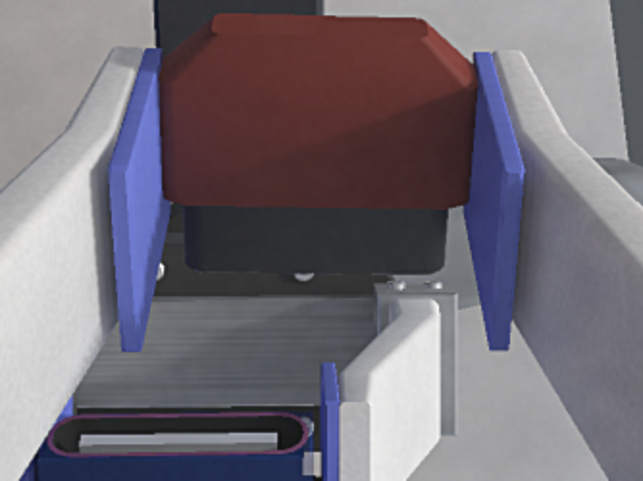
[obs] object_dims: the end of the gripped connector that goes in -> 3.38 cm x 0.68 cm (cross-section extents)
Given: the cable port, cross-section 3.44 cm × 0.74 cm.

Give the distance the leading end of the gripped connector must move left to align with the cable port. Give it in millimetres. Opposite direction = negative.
+18.6
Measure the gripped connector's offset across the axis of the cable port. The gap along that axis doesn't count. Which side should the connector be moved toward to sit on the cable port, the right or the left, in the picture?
left
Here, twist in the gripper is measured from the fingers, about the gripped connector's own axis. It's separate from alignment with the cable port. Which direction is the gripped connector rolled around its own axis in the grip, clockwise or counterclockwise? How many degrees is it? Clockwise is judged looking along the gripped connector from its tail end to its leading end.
0 deg
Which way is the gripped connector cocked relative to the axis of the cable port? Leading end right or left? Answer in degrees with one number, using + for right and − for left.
-1
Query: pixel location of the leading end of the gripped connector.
[315, 260]
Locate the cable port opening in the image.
[179, 434]
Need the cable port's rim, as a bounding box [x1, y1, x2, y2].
[49, 415, 302, 453]
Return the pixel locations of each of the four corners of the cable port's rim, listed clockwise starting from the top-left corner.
[58, 418], [302, 415], [302, 450], [49, 453]
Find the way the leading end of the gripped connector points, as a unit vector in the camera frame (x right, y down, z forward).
[-0.04, 0.91, 0.42]
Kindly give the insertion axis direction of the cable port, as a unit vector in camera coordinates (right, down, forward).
[-0.03, 0.90, 0.43]
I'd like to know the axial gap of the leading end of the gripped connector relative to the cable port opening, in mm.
28.0 mm
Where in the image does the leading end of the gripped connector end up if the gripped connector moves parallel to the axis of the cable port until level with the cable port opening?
[314, 431]
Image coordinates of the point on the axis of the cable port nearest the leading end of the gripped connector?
[170, 262]
